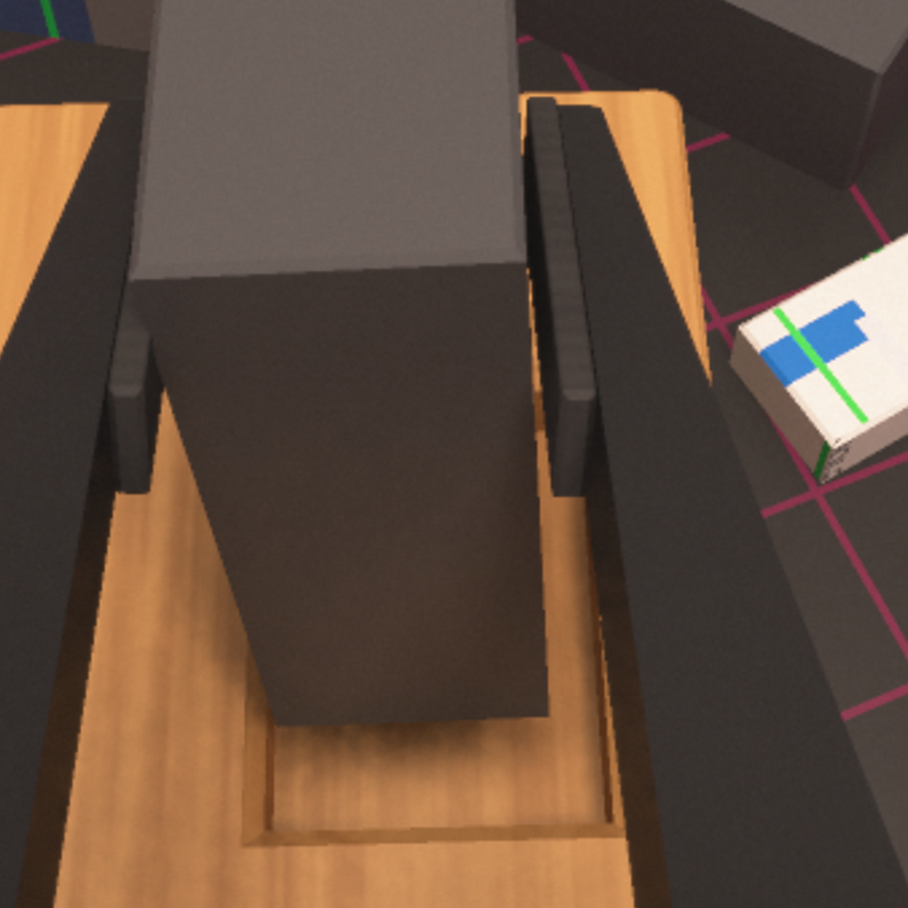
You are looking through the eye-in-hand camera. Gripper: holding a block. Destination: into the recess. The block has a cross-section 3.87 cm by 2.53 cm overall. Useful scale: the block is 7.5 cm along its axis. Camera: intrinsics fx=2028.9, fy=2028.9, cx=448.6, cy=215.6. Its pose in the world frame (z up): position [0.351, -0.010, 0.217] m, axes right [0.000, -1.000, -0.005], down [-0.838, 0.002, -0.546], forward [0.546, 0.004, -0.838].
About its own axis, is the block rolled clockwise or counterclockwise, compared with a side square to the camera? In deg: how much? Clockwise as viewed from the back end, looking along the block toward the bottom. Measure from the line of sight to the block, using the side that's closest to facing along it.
clockwise, 7.9 degrees
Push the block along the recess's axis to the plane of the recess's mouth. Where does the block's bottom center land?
(413, 562)
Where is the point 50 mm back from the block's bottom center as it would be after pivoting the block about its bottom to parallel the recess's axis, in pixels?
(399, 271)
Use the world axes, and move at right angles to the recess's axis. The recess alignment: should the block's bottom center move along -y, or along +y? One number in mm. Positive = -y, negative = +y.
2
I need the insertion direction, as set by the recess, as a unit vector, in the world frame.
[0.00, 0.00, -1.00]
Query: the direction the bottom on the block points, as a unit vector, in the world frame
[-0.05, -0.05, -1.00]
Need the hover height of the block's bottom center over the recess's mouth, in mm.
6 mm
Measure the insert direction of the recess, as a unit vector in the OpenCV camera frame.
[0.00, 0.55, 0.84]
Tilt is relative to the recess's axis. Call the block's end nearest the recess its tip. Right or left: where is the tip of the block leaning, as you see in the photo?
right
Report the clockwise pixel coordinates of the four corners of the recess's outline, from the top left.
(273, 388), (584, 380), (615, 816), (262, 825)
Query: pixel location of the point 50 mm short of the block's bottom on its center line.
(365, 243)
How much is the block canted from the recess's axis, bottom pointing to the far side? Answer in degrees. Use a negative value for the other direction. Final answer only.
-3.2
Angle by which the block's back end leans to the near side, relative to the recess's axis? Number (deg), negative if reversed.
-3.2
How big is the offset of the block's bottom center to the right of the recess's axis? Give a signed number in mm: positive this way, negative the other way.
-2
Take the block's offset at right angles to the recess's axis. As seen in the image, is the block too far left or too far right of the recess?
Too far left
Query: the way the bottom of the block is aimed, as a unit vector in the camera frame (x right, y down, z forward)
[0.06, 0.59, 0.81]
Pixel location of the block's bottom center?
(412, 537)
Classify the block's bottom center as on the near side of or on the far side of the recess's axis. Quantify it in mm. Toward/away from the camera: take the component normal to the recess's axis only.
far side, 3 mm
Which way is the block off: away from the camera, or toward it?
away
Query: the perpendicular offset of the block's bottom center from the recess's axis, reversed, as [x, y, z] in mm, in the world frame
[-2.9, -2.1, 0.0]
